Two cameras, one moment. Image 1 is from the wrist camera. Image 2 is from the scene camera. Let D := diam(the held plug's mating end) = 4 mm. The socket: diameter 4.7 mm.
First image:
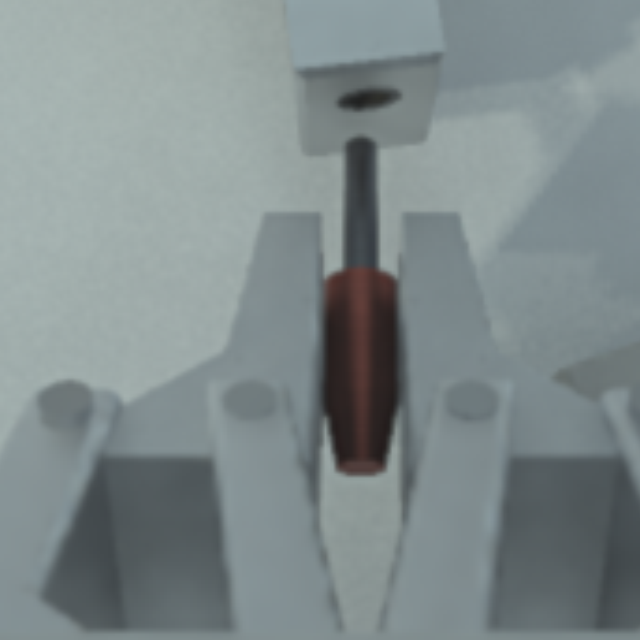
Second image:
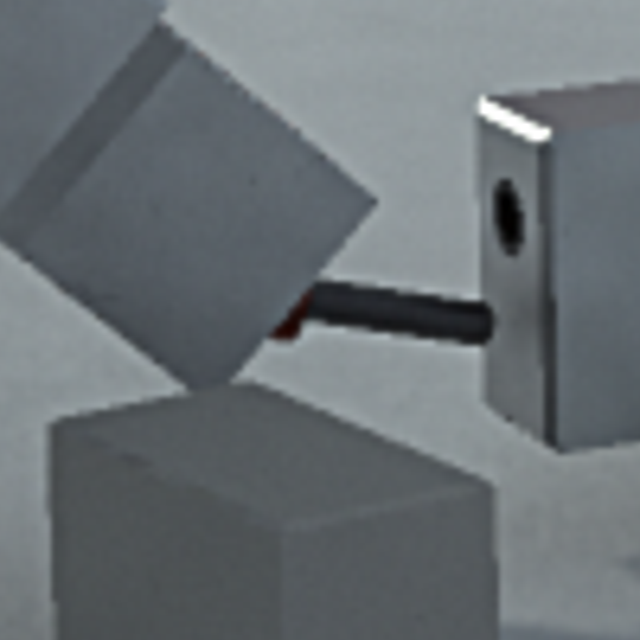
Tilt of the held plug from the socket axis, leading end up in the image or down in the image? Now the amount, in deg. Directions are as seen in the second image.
Down, 15 deg
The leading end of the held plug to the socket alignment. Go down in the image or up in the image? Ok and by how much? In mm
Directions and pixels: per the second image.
Up, 9 mm
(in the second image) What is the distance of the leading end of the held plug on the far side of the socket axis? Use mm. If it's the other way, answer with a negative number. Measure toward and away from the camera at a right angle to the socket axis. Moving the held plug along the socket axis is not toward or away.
4
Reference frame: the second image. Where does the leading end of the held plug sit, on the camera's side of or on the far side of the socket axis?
Far side
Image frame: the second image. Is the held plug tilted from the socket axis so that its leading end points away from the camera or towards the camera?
Towards
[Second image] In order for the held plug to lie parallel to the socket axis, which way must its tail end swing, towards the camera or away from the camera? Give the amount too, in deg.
Towards, 4 deg
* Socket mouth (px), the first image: (369, 99)
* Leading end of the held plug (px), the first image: (360, 142)
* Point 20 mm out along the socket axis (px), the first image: (394, 277)
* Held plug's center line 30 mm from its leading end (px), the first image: (360, 386)
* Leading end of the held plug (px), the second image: (489, 325)
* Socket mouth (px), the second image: (508, 217)
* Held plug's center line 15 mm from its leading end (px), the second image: (329, 302)
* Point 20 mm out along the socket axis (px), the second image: (298, 244)
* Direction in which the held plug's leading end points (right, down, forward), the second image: [0.95, 0.17, 0.28]
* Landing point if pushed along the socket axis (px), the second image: (506, 323)
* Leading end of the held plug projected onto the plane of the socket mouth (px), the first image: (359, 128)
